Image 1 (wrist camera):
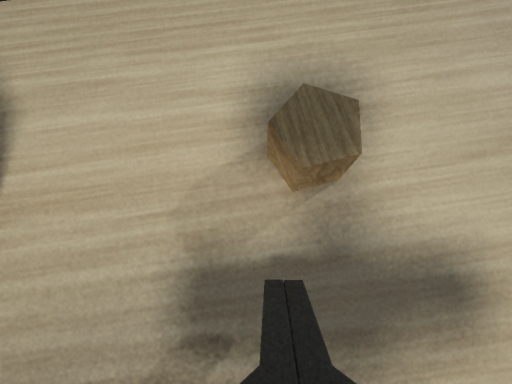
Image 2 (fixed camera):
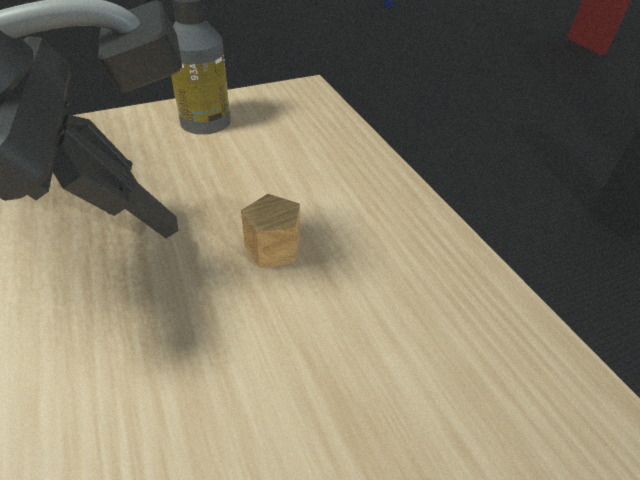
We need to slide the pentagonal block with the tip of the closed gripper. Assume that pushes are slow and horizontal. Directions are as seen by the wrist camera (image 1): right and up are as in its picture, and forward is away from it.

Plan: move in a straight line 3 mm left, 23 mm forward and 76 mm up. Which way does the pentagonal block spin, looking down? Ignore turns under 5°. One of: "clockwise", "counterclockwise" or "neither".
clockwise
